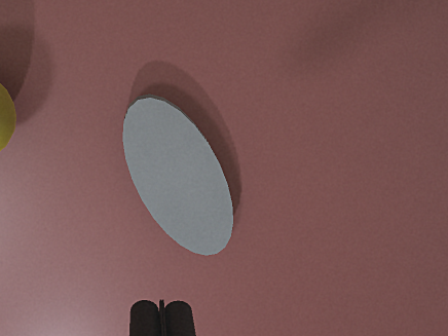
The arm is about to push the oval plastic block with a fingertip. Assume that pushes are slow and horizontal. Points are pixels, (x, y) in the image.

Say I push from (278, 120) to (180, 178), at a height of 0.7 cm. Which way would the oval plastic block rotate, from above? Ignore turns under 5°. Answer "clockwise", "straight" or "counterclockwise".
straight
